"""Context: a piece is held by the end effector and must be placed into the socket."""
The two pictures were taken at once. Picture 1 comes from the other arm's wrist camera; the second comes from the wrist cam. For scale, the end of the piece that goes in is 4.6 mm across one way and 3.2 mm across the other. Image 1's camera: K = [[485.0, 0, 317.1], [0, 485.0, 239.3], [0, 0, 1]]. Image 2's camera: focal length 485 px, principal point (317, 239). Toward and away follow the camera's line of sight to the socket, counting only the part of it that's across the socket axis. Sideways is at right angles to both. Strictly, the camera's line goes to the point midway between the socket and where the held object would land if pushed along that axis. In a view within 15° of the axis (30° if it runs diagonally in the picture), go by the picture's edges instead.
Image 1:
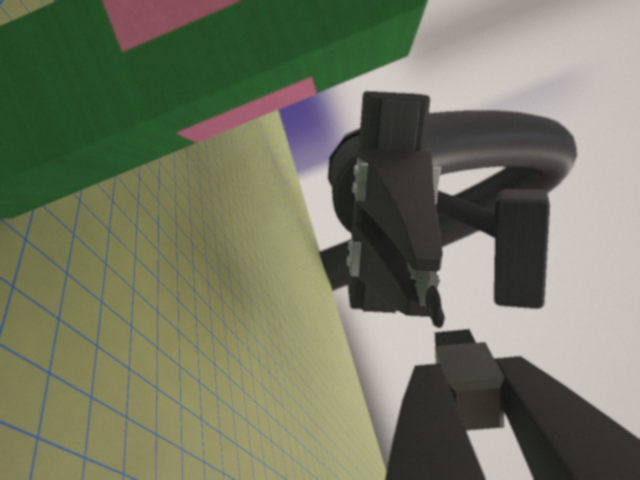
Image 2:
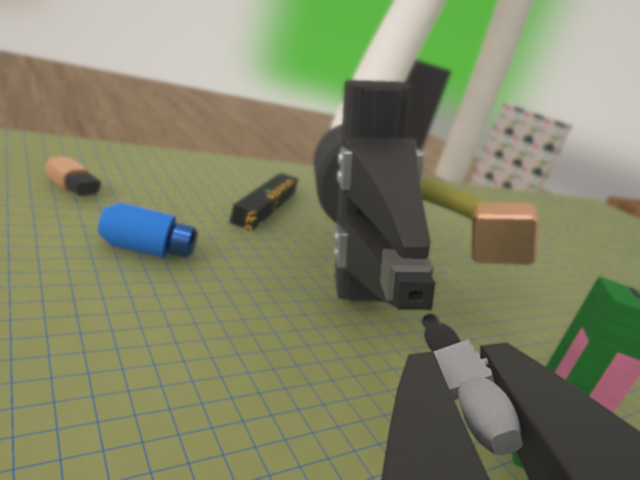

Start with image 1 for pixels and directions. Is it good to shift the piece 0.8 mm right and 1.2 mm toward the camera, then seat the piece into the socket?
Not yet. That move goes the wrong way. Swing the piece's back end 2.5° left, pivoting on its leading end. Roll it 21.6° clockwise, as seen from its back end. Move the piece 0.8 mm right and 1.2 mm away from the camera. Then guide it straight in.
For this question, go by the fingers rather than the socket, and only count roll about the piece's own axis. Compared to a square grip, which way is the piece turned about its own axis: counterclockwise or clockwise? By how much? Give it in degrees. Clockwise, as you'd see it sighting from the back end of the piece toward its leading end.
Counterclockwise, 11.3°
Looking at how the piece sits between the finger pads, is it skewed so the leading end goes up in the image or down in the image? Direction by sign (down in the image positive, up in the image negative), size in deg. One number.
4.6
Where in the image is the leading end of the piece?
(439, 324)
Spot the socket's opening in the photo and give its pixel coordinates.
(452, 347)
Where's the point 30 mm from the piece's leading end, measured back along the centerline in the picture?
(424, 275)
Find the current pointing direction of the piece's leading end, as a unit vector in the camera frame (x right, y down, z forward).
[-0.06, 0.39, -0.92]
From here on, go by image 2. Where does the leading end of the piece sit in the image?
(428, 317)
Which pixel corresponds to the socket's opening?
(416, 296)
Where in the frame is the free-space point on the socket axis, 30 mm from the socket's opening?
(445, 353)
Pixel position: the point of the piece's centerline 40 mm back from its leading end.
(487, 412)
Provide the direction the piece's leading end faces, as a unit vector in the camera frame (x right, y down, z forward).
[-0.07, -0.31, 0.95]
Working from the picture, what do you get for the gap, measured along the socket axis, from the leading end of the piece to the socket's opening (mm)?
10.6 mm
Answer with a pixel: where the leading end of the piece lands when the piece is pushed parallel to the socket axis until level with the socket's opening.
(419, 299)
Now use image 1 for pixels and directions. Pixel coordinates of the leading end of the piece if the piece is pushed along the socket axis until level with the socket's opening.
(448, 344)
